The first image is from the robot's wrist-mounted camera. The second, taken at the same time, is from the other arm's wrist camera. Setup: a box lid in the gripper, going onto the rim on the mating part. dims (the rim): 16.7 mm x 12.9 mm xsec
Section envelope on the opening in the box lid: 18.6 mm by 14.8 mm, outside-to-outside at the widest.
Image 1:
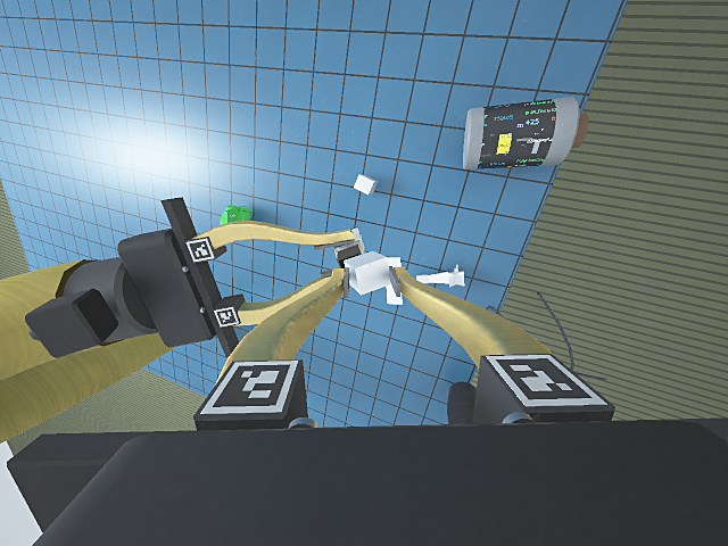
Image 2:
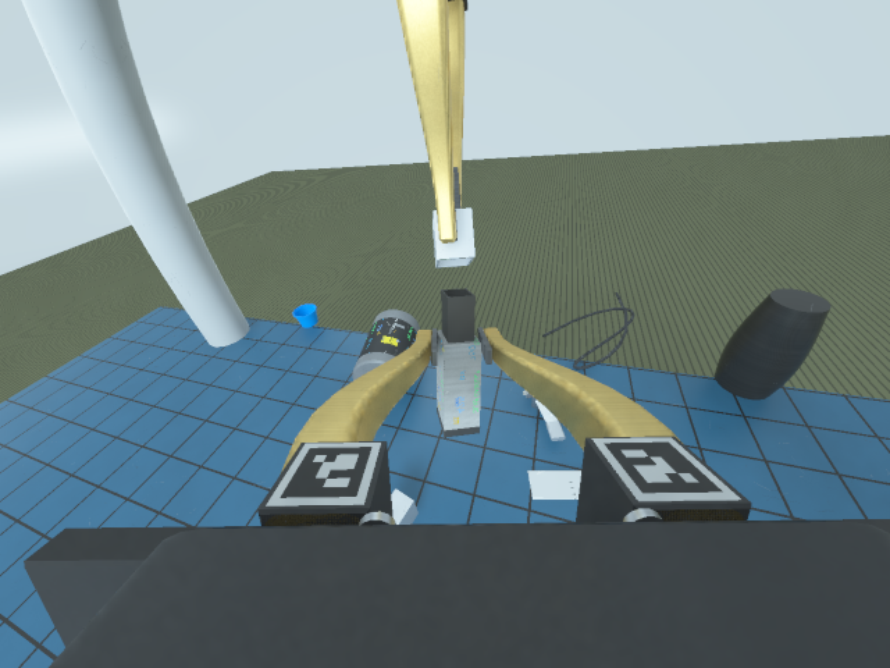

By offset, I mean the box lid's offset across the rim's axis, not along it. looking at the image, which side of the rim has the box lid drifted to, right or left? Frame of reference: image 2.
left

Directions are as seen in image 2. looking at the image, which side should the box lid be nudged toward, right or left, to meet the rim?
right

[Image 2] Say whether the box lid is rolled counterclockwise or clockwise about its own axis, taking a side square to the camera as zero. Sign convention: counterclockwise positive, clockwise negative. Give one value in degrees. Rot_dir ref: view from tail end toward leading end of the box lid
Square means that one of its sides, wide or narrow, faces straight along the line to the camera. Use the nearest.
6

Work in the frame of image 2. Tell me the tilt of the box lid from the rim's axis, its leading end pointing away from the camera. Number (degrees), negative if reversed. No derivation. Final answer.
-18

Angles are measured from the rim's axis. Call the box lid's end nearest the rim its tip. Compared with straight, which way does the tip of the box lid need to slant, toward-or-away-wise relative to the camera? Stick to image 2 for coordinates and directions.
Away from the camera

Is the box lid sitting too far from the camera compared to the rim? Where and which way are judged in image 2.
Yes

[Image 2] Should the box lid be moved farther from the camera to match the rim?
No

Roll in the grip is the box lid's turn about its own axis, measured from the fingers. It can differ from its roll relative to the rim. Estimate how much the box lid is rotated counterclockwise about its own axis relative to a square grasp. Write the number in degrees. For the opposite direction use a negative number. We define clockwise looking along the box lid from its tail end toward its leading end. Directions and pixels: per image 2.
13

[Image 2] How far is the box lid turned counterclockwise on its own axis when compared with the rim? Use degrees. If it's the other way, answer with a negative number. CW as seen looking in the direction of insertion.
-7

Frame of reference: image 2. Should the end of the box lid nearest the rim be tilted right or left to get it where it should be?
left
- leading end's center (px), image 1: [361, 267]
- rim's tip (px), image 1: [351, 264]
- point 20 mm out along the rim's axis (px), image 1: [351, 275]
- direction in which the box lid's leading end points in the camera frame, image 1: [-0.32, -0.22, 0.92]
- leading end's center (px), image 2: [454, 263]
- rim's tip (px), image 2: [457, 292]
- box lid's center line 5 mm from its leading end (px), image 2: [453, 252]
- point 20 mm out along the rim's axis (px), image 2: [457, 249]
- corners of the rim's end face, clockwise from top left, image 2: [441, 289], [466, 288], [475, 295], [447, 297]
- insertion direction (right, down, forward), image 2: [0.02, 0.95, 0.33]
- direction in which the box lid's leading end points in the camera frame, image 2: [0.08, 1.00, 0.01]
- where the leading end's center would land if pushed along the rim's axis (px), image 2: [454, 289]
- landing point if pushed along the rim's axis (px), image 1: [360, 261]
